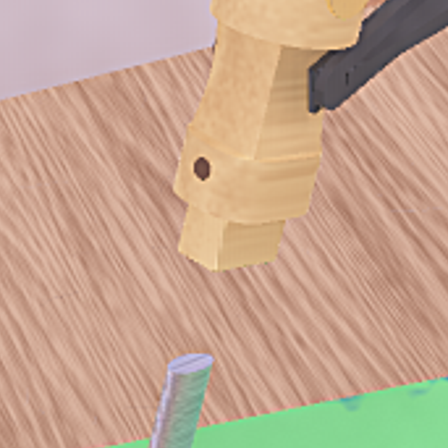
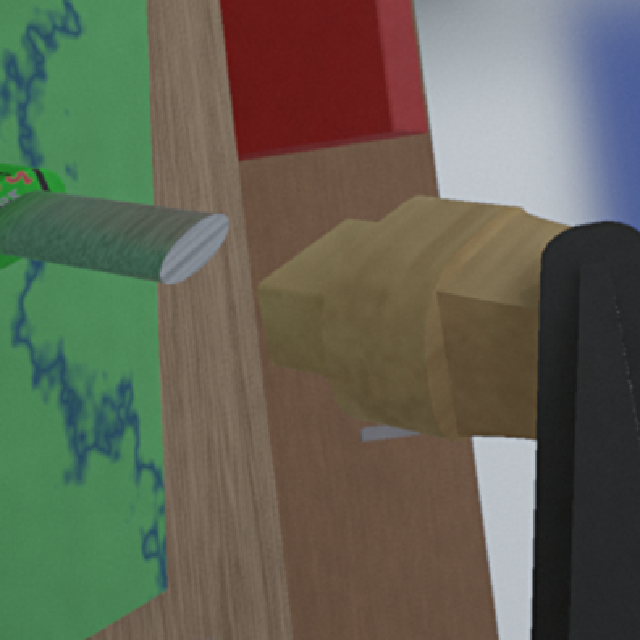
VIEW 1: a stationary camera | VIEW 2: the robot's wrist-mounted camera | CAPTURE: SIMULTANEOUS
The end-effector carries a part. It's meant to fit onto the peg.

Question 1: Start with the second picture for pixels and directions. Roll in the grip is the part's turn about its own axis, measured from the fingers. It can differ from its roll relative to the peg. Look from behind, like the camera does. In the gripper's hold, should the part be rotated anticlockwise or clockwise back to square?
It should be rotated anticlockwise by 10 degrees.
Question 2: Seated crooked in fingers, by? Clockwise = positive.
+10°
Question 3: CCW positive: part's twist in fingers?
-10°
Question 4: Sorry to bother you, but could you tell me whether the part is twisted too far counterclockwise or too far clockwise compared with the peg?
Clockwise
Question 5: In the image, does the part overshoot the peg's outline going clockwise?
Yes.
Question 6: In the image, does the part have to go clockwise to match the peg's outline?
No.
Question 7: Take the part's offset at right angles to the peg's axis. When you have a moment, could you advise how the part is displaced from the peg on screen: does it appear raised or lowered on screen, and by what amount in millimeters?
Lowered, 3.0 mm
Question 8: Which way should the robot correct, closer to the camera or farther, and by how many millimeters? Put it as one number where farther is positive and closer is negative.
+3.1 mm
